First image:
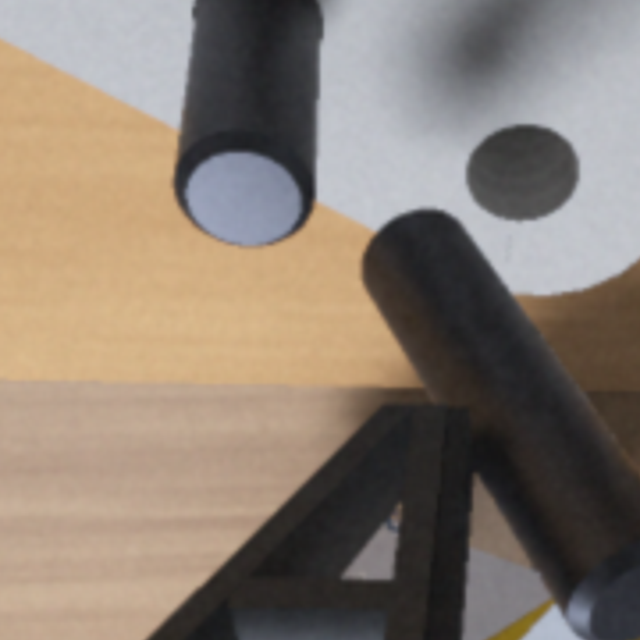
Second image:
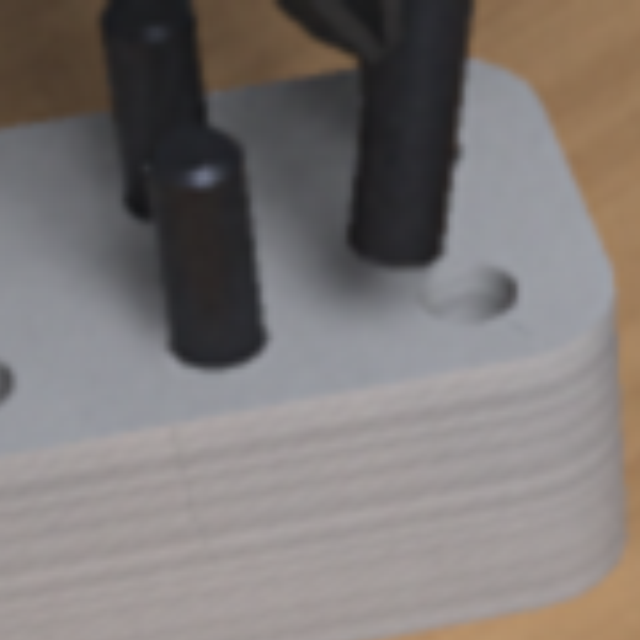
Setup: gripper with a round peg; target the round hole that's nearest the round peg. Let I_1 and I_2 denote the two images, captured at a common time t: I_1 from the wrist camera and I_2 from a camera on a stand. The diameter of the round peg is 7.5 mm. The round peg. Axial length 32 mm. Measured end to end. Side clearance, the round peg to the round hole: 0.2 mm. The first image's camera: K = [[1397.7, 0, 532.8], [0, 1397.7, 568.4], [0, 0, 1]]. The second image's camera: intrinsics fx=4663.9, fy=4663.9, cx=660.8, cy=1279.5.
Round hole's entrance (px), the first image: (523, 174)
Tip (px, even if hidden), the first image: (411, 253)
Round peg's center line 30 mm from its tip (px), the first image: (622, 573)
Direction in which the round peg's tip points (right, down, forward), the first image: [-0.41, -0.68, 0.60]
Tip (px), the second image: (394, 256)
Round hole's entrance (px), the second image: (468, 293)
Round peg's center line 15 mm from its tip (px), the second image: (417, 62)
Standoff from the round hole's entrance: 8 mm
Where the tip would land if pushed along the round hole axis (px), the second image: (402, 341)
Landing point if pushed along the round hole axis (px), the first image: (408, 178)
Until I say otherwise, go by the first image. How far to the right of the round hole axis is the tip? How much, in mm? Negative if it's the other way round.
-8
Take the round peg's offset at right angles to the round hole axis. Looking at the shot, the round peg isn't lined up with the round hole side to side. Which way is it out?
Left
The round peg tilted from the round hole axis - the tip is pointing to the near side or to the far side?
Far side
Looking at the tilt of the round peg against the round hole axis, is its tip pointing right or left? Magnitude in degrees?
Left, 20 degrees
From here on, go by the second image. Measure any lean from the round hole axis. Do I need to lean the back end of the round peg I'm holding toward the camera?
Yes.
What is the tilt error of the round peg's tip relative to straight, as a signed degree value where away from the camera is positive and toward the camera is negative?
-17°
